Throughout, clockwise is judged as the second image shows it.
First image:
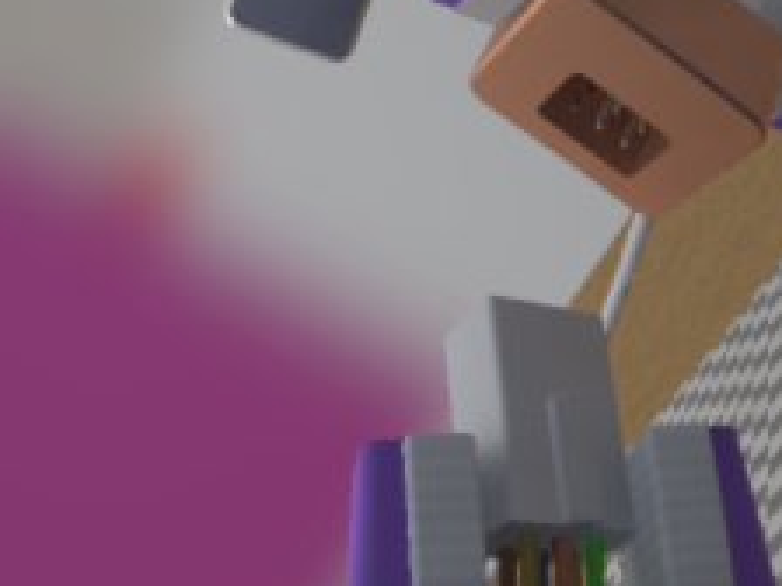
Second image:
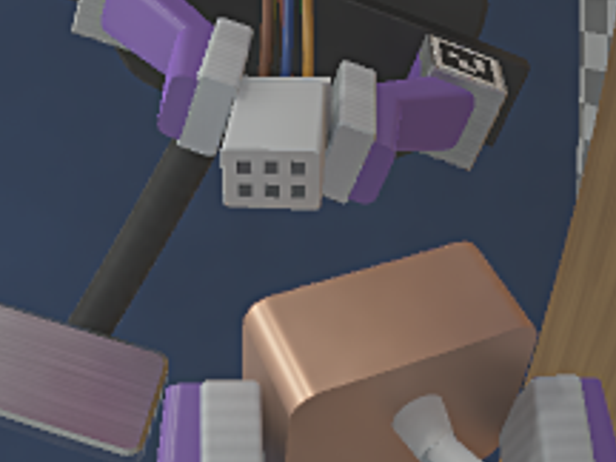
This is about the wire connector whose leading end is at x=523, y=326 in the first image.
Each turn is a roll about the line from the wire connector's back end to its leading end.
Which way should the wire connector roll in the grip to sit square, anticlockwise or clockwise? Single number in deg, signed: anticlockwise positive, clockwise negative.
-20.4
